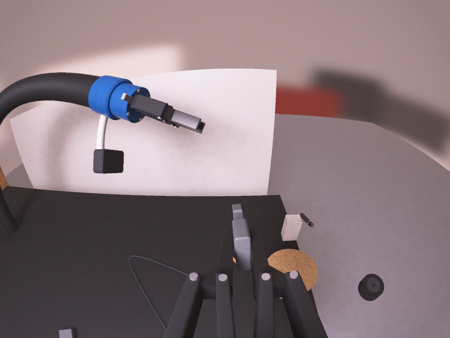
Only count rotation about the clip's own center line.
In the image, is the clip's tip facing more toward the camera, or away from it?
Away
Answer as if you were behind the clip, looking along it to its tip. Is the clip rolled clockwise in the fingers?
No
